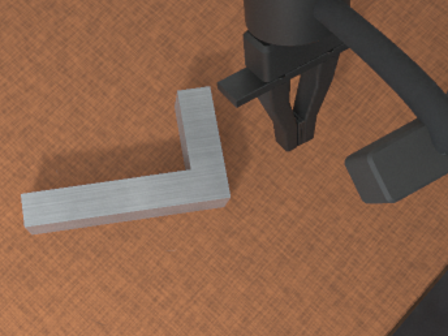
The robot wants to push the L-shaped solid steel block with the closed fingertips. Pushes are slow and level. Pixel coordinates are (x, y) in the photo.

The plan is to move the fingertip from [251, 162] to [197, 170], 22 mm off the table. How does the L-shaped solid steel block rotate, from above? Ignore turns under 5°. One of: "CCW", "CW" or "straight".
straight
